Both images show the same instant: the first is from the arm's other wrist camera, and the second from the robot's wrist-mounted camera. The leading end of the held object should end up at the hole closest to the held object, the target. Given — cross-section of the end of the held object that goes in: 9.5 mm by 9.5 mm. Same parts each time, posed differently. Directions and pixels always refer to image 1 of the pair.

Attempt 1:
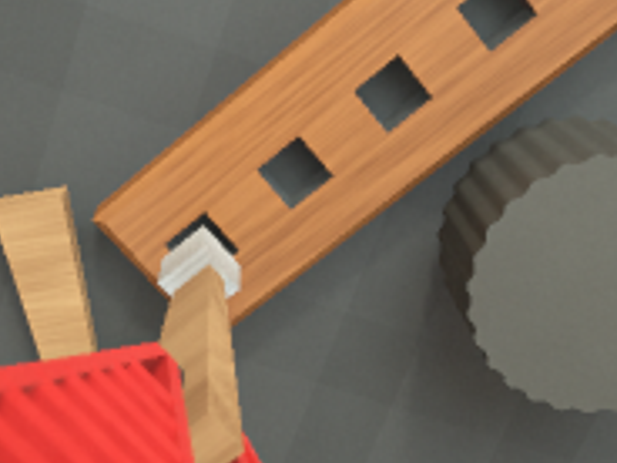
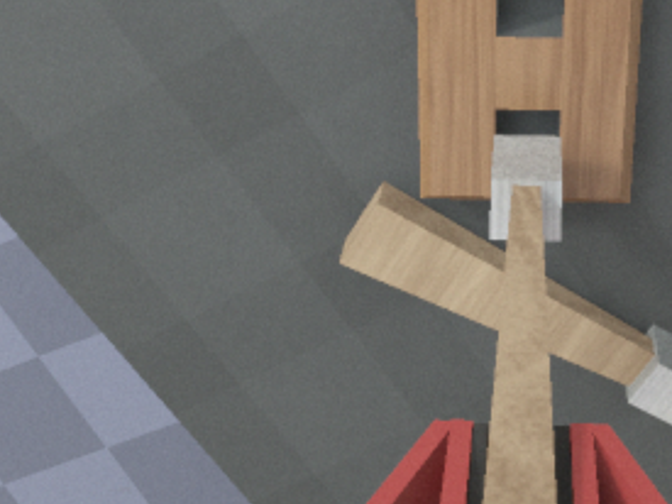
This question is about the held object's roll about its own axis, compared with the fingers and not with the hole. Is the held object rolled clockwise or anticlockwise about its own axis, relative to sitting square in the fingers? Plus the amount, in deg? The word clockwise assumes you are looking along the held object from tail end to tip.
0 deg
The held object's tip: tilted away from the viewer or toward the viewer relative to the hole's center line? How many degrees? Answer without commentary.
0 deg
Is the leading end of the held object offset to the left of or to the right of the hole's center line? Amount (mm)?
0 mm
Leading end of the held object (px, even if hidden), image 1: (200, 260)
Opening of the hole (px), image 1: (202, 247)

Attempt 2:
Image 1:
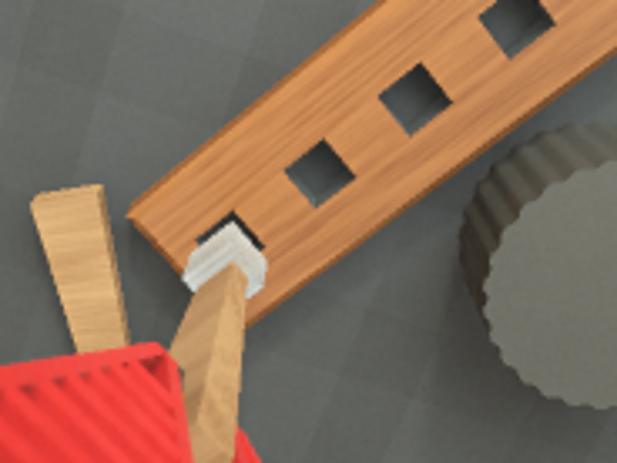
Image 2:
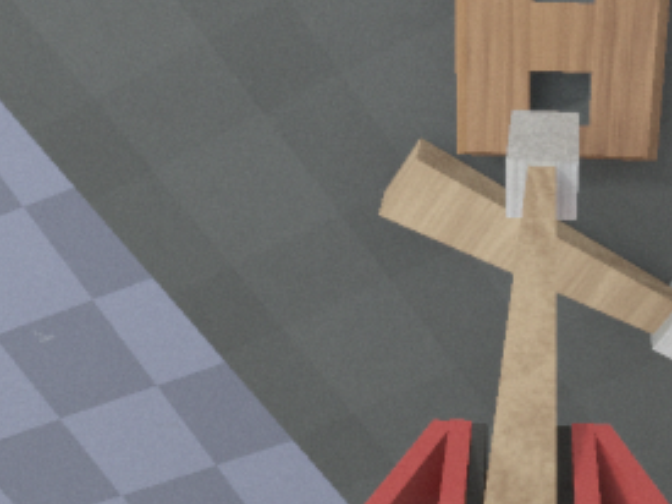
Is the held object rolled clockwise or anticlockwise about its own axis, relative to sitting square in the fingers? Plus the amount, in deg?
0 deg
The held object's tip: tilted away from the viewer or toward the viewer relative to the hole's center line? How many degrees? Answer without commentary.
Toward, 1 deg
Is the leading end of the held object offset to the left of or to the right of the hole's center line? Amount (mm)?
0 mm
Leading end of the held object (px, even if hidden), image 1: (229, 256)
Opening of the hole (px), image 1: (230, 244)

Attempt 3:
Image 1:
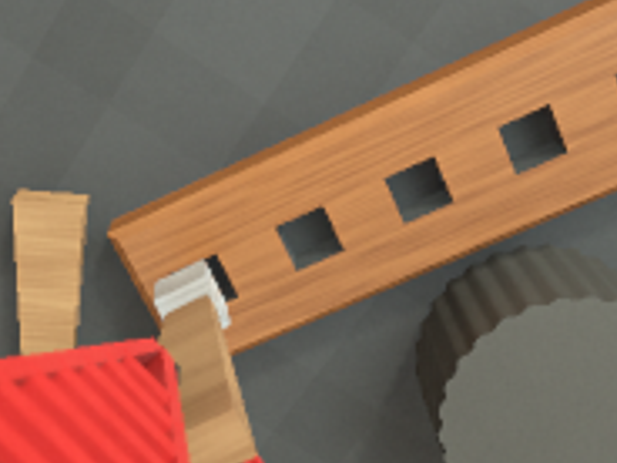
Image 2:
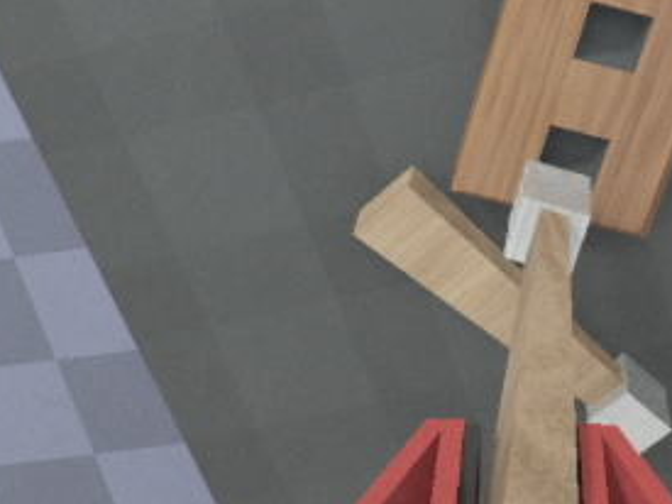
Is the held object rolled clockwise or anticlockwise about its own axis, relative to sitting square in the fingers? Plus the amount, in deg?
Clockwise, 15 deg
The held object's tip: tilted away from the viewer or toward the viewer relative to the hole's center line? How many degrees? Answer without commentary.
Away, 7 deg
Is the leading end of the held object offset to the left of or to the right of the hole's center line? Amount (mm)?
Left, 2 mm
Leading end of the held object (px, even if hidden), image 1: (191, 293)
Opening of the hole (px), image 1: (204, 285)
